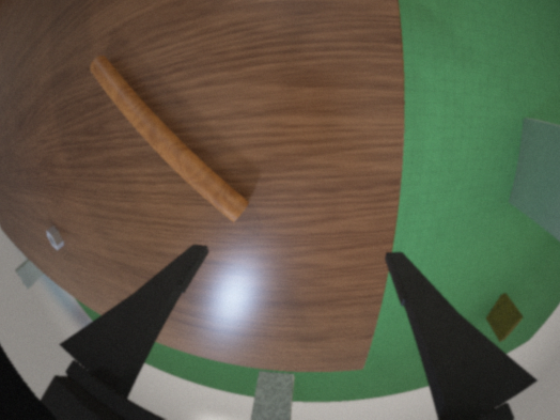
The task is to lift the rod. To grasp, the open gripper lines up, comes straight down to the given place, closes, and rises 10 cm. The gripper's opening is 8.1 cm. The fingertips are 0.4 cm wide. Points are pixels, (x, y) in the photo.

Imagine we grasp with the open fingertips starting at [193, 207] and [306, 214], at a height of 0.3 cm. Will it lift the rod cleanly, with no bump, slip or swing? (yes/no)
no
